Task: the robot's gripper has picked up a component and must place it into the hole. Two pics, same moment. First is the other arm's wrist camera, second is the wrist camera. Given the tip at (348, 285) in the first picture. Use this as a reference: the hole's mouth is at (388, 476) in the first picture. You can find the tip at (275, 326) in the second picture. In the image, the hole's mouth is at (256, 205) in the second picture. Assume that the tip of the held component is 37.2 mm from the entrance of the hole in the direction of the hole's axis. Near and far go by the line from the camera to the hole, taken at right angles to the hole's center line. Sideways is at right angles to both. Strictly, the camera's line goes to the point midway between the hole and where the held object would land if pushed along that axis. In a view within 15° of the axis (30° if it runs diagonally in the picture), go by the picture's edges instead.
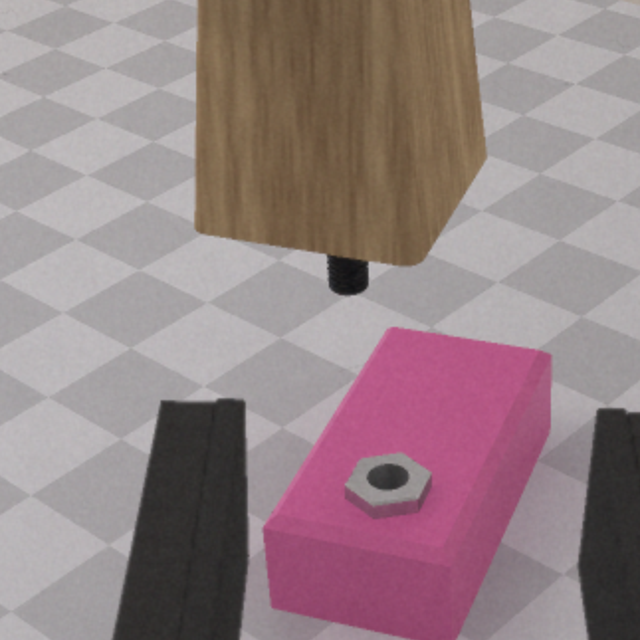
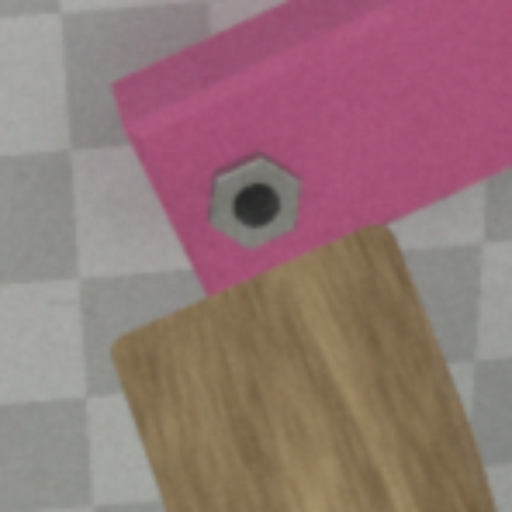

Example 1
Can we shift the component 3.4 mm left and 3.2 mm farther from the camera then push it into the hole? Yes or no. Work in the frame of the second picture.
No. That move goes the wrong way. Move the component 3.4 mm right and 3.2 mm farther from the camera. Then push it straight in.
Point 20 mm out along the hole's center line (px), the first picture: (383, 374)
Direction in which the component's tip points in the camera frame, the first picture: [0.06, 0.80, 0.60]
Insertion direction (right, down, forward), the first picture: [0.07, 0.81, 0.59]
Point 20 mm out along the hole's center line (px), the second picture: (283, 271)
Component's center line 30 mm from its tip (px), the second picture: (324, 472)
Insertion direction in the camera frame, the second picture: [0.00, -0.45, 0.89]
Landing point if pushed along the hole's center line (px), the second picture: (226, 195)
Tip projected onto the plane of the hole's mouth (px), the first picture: (361, 485)
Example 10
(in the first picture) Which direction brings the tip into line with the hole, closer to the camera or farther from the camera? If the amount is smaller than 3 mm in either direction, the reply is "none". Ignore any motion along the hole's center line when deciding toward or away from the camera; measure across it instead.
none
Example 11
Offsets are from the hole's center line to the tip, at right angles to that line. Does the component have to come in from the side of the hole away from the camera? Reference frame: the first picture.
No
